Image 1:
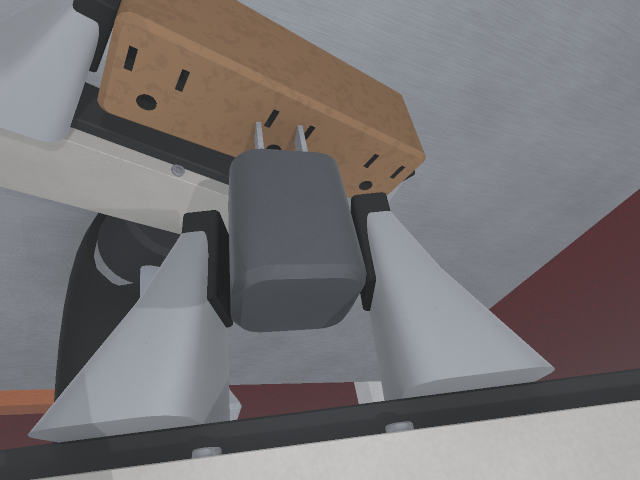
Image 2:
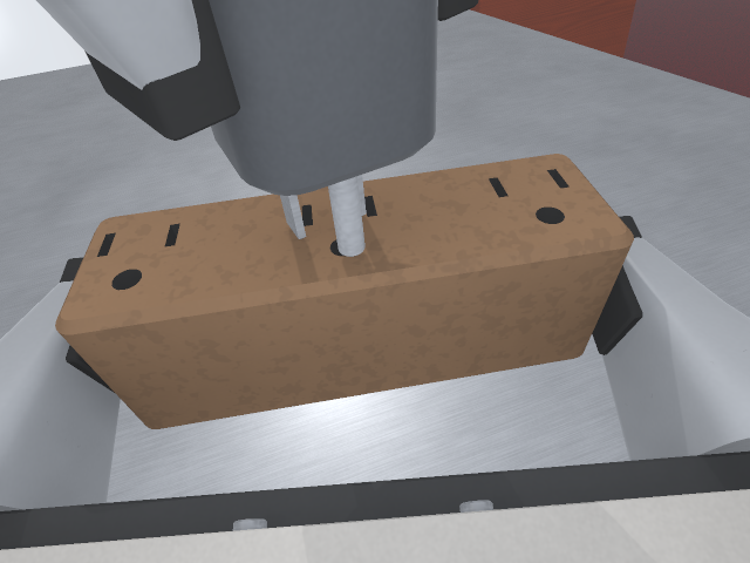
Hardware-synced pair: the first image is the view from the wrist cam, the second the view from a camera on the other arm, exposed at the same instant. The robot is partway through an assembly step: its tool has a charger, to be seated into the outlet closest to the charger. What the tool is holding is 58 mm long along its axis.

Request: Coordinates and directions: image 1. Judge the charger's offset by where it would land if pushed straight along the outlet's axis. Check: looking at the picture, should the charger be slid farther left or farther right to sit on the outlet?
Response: Farther right

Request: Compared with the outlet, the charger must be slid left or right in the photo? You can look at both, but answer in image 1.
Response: Right

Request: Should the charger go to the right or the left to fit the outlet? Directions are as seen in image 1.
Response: It should go to the right.

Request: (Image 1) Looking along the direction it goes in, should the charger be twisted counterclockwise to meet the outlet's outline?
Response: No.

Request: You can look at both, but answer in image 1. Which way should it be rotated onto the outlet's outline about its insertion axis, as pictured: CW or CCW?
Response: CW

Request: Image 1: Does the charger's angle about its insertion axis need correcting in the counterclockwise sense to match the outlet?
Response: No.

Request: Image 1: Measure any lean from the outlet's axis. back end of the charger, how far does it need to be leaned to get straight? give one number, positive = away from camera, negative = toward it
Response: +2°

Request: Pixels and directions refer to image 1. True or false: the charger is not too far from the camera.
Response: False

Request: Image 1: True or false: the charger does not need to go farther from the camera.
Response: True

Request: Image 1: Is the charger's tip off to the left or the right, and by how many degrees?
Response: The left, 2°

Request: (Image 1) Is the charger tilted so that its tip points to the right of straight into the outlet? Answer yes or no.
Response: no

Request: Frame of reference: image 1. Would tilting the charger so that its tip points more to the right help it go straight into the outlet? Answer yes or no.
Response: yes
